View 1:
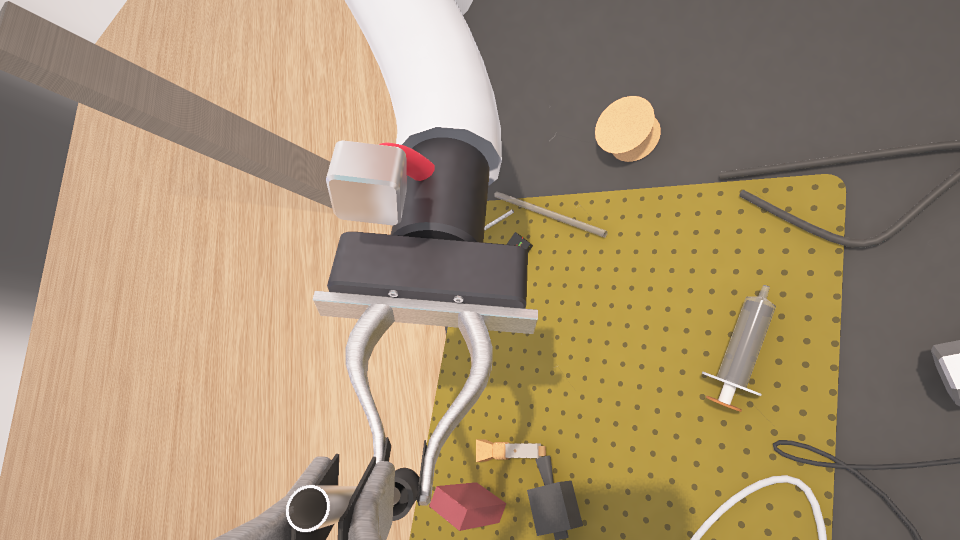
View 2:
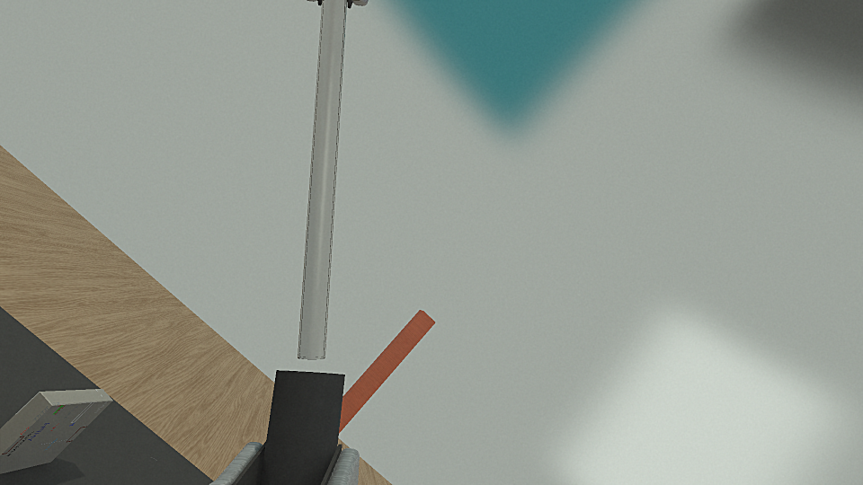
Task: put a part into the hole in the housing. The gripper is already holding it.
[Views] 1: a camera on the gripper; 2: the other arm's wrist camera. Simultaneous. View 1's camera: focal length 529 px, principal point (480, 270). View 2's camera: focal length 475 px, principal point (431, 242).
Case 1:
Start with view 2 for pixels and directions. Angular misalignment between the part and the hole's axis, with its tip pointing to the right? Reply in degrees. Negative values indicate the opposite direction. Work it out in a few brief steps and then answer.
Tip at (311, 358)
50 mm back along its center line: (324, 160)
If it were straight, that would be at (335, 170)
The difference has a component of 11.8 px to the left
At about 3.86 px/mm, that's 11.8 / 3.86 = 3.1 mm
Its rear end leans asin(3.1 / 50) = 4° that way, so its tip points to the right
Final answer: 4

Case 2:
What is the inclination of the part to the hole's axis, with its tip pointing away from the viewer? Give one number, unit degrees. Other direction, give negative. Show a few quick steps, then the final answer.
If it were straight, the part would be seen about 91° from end-on
It's seen about 84° from end-on
Its rear end leans 91 - 84 = 7° toward the viewer, so its tip points away from the viewer
Final answer: 7

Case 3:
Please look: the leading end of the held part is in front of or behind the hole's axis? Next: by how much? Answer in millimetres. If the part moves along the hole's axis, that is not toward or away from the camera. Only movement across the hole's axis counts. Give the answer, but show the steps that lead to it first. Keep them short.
Tip at (311, 358), hole at (311, 372)
Gap along the axis ≈ 3.4 mm
Pushed straight in, it lands at (309, 372)
Its miss has a component of 0.1 px toward the viewer
Scale that way ≈ 0.06 px/mm
Offset = 0.1 / 0.06 = 1.7 mm
Final answer: 1.7 mm in front
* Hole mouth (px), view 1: (392, 498)
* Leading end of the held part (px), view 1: (391, 495)
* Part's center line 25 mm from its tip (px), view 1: (385, 496)
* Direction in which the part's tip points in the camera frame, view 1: [-0.06, 0.38, 0.92]
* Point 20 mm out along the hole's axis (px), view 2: (321, 292)
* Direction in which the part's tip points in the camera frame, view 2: [-0.03, 0.99, -0.13]
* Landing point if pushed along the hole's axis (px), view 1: (393, 494)

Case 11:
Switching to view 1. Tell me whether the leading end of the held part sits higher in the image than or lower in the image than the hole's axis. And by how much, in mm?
1.6 mm higher

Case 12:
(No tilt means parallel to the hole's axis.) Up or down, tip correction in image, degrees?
Up 7°

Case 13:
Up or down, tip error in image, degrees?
Down 7°
